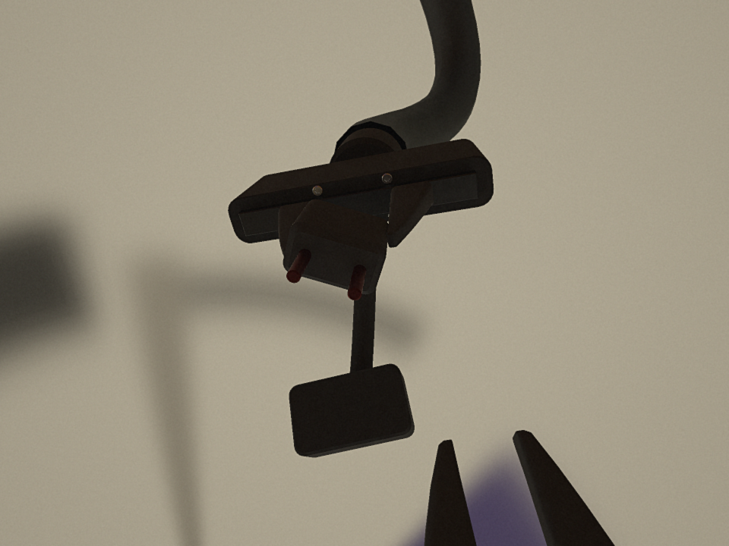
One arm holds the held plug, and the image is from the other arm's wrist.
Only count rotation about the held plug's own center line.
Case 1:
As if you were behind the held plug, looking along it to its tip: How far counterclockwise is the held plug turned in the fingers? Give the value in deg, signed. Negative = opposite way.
26.6
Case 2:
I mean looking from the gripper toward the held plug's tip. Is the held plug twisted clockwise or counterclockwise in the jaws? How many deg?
Counterclockwise, 26.6 deg
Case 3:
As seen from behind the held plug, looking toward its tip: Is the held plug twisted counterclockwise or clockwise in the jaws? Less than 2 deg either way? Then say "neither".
Counterclockwise
